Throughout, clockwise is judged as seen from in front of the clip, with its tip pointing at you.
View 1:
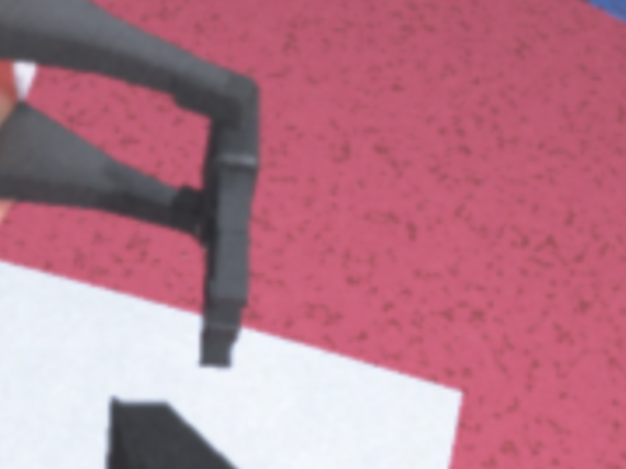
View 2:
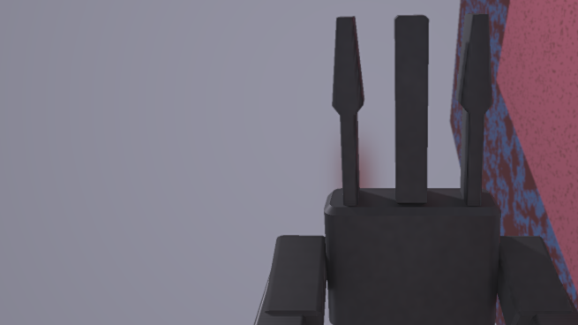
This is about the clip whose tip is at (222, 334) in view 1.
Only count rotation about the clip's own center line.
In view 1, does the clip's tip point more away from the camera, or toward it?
toward
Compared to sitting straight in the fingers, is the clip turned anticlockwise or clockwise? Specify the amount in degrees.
clockwise, 4°
